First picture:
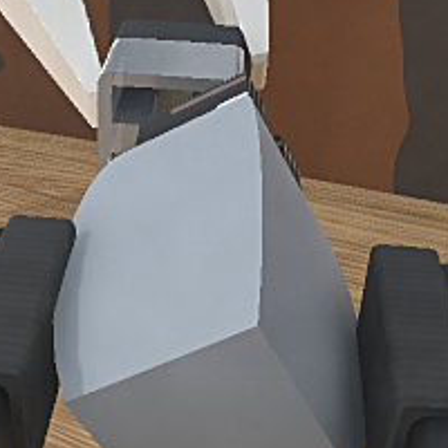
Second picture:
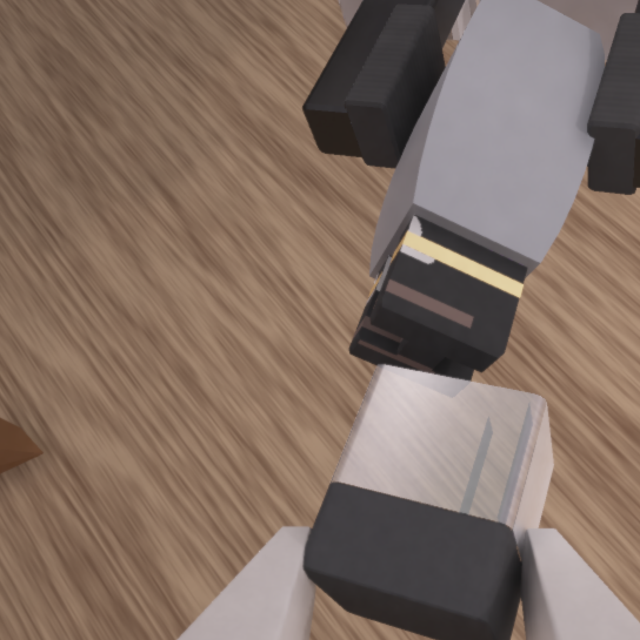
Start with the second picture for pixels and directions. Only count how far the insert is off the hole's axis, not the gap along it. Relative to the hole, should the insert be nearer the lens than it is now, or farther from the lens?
Farther

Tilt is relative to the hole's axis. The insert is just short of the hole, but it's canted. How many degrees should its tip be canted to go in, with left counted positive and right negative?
+2°

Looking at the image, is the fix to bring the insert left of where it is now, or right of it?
The fix is to bring it right.

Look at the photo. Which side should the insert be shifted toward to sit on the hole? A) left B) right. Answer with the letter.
B

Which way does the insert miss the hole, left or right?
left
